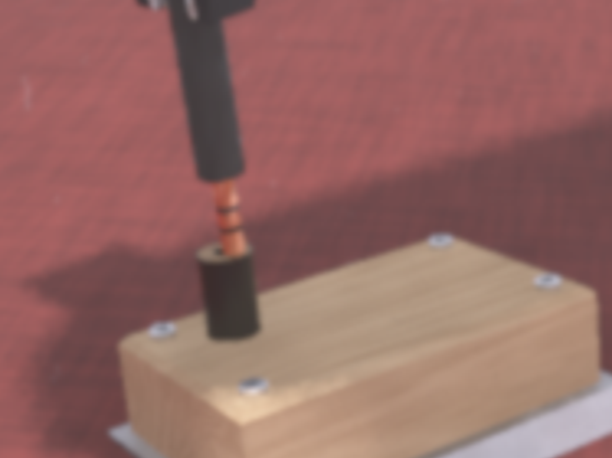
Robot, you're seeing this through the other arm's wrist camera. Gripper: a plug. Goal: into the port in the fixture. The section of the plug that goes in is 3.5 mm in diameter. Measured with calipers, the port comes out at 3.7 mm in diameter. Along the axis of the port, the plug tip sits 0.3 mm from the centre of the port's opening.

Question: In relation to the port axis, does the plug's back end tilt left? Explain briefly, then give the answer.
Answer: Tip at x=234, y=252
30 mm back along its center line: x=205, y=74
If it were straight, that would be at x=212, y=66
The difference has a component of 8.0 px left
At about 6.67 px/mm, that's 8.0 / 6.67 = 1.2 mm
Its back end leans asin(1.2 / 30) = 2° that way, so its tip points right
Answer: Yes
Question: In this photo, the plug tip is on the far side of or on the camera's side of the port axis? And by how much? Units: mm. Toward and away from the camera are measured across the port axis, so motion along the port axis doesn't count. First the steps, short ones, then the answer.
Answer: Tip at x=234, y=252, port at x=224, y=251
Gap along the axis ≈ 0.3 mm
Pushed straight in, it lands at x=234, y=254
Its miss has a component of 4.3 px towards the camera
Scale that way ≈ 2.08 px/mm
Offset = 4.3 / 2.08 = 2.1 mm
Answer: 2.1 mm to the camera's side
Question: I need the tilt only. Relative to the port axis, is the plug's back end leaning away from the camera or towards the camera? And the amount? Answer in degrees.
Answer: 7° towards
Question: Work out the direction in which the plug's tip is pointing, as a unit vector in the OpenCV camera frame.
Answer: [0.12, 0.91, 0.40]
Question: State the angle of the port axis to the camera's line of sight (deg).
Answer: 71
